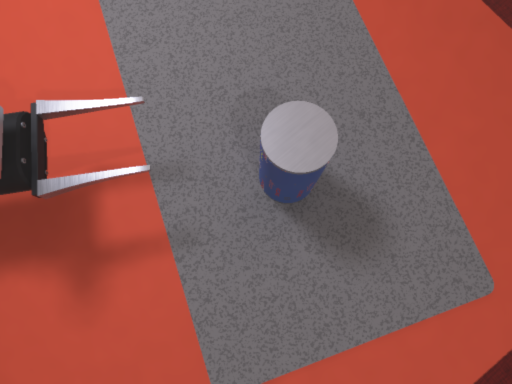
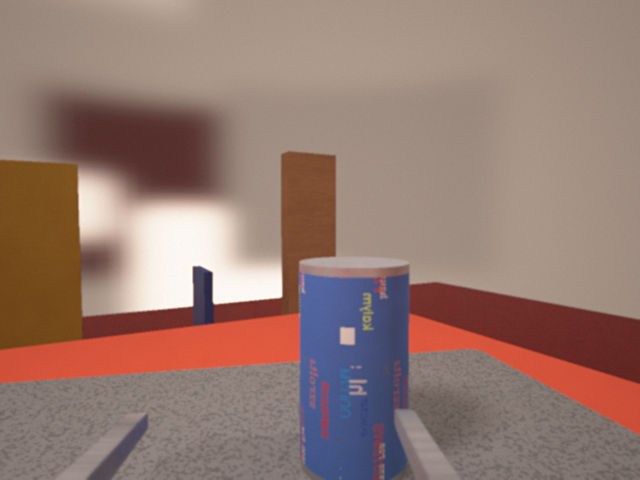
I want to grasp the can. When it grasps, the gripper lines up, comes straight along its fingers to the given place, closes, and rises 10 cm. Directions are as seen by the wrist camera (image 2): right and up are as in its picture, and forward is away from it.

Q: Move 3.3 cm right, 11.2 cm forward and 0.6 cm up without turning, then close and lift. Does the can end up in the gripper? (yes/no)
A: no

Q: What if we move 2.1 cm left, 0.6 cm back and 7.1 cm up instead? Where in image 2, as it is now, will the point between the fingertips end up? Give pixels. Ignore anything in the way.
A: [183, 142]
